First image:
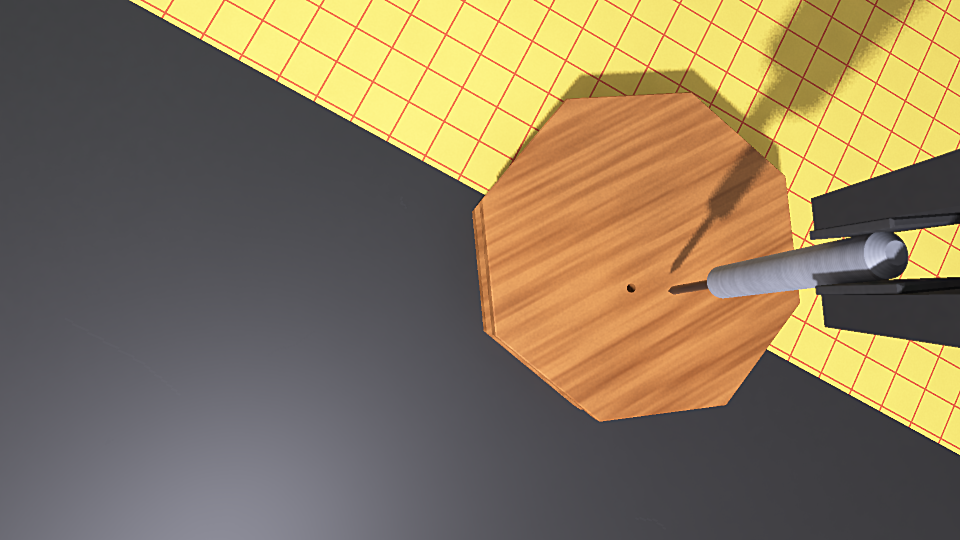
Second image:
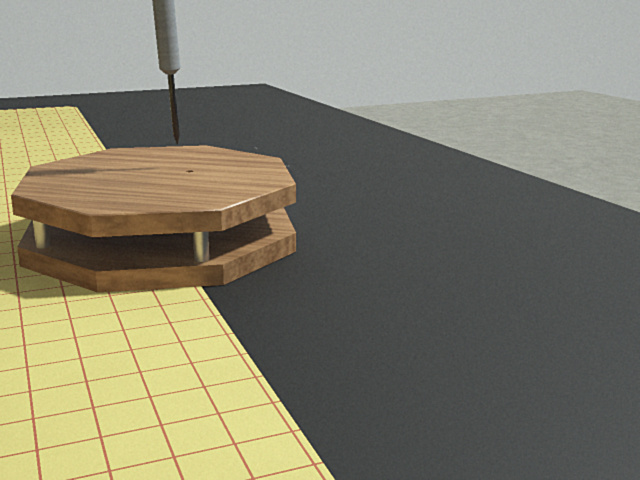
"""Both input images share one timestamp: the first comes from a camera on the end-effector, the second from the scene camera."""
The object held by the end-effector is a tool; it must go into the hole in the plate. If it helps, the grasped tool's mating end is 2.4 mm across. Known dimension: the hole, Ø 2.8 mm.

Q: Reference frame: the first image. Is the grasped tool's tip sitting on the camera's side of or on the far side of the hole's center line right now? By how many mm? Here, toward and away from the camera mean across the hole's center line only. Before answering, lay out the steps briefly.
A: The first image: tip at [668, 291], hole at [631, 288]
The second image: tip at [177, 144], hole at [189, 171]
Let g be the gap along the axis, d the offset away from the first image's camera, and s the offset downward in the first image
s ≈ 1.2 mm
In the first image it looks 10.3 mm out along the axis: 0.38 g + 0.93 d - 0.01 s = 10.3
In the second image it looks 10.3 mm out along the axis: 0.97 g + 0.18 d + 0.16 s = 10.3
Solving: g = 9.0 mm, d = 7.4 mm
Final answer: 7.4 mm to the far side
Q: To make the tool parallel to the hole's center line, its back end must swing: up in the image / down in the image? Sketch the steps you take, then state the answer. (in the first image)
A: Tip at [668, 291]
50 mm back along its center line: [778, 272]
If it were straight, that would be at [780, 288]
The difference has a component of 15.8 px up in the image
At about 4.96 px/mm, that's 15.8 / 4.96 = 3.2 mm
Its back end leans asin(3.2 / 50) = 4° that way, so its tip points down in the image
Final answer: Down
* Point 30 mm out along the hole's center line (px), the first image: [677, 286]
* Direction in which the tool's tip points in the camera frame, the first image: [-0.12, 0.11, 0.99]
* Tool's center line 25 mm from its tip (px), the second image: [170, 78]
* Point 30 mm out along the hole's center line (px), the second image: [185, 91]
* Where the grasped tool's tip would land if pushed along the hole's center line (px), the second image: [178, 167]
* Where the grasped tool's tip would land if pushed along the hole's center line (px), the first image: [654, 291]
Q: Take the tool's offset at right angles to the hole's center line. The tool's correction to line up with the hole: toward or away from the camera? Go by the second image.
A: Toward
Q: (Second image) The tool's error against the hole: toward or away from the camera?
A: Away
